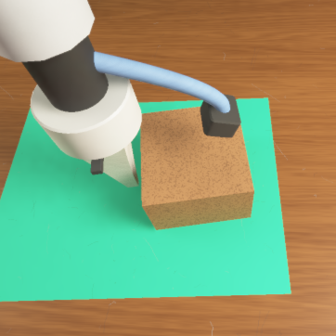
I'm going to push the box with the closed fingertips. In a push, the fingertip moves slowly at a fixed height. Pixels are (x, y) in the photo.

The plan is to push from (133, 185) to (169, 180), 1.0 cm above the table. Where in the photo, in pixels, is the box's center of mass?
(196, 166)

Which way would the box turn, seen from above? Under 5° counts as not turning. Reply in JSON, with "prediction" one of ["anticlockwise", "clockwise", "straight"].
{"prediction": "straight"}
